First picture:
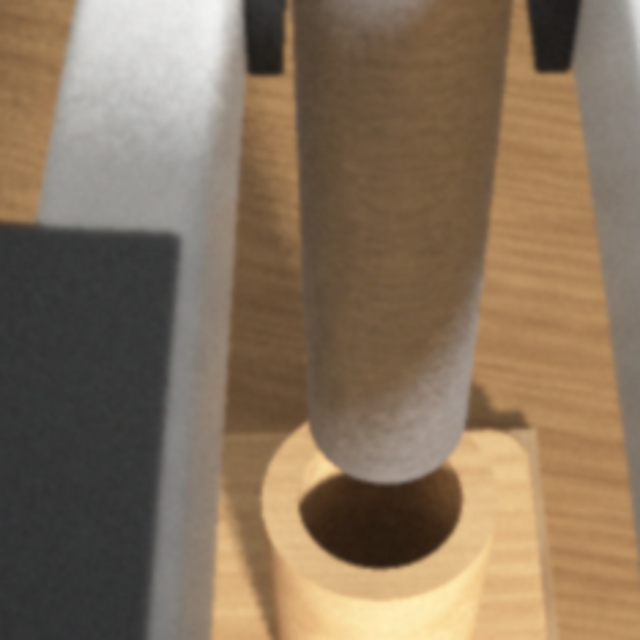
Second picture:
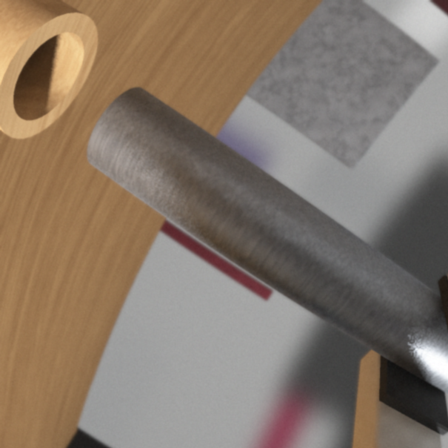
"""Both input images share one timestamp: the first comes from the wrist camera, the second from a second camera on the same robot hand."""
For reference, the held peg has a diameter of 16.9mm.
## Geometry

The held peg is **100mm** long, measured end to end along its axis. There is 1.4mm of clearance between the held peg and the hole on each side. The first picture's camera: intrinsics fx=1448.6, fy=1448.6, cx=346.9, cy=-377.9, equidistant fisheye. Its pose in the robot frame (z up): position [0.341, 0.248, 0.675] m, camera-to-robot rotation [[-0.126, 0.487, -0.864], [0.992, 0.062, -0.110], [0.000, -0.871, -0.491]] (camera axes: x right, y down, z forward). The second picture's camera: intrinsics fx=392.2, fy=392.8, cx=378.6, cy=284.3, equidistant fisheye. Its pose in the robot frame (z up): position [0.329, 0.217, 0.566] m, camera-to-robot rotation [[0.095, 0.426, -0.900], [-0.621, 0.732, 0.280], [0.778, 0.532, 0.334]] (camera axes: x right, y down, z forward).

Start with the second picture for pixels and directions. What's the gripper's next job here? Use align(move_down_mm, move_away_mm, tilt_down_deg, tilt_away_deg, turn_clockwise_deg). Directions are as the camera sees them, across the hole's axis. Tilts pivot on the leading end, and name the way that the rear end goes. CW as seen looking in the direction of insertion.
align(-0.3, -0.1, 0, 0, 0)
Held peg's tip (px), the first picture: (386, 416)
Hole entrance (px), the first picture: (380, 498)
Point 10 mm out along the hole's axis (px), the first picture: (381, 461)
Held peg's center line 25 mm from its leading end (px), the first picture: (391, 291)
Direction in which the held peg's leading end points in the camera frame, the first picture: [0.00, 0.87, 0.49]
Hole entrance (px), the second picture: (49, 77)
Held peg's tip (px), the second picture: (117, 126)
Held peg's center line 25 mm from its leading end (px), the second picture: (219, 196)
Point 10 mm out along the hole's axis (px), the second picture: (79, 98)
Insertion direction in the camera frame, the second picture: [-0.78, -0.53, -0.33]
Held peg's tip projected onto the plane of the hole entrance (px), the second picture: (49, 78)
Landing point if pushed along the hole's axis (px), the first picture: (383, 498)
